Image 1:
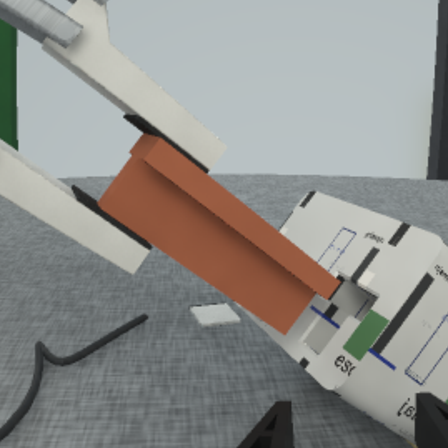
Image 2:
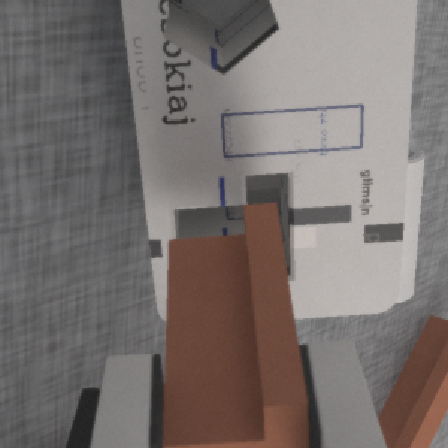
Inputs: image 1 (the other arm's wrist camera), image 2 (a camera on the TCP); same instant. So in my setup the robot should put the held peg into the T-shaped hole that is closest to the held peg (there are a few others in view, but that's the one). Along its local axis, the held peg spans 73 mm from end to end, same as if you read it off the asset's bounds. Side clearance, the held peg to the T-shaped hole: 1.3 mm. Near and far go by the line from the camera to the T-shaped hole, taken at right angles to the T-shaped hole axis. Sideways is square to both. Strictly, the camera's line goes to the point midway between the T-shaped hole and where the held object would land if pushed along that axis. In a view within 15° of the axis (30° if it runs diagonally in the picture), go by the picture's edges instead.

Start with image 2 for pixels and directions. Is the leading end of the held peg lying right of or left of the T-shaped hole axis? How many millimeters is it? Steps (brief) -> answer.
Tip at (224, 255), T-shaped hole at (232, 231)
Gap along the axis ≈ 13.4 mm
Pushed straight in, it lands at (222, 227)
Its miss has a component of 10.2 px left
Scale that way ≈ 4.18 px/mm
Offset = 10.2 / 4.18 = 2.4 mm
Final answer: Left, 2.4 mm
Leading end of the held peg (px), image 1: (300, 300)
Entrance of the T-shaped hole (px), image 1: (332, 315)
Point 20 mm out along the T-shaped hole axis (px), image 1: (293, 285)
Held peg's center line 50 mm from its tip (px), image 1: (185, 215)
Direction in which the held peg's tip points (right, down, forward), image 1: [0.68, 0.49, 0.55]
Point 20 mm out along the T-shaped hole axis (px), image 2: (236, 274)
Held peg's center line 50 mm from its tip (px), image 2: (232, 385)
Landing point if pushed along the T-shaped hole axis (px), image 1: (326, 320)

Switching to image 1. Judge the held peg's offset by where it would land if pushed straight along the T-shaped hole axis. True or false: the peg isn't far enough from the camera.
False

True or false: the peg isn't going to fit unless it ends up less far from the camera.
True
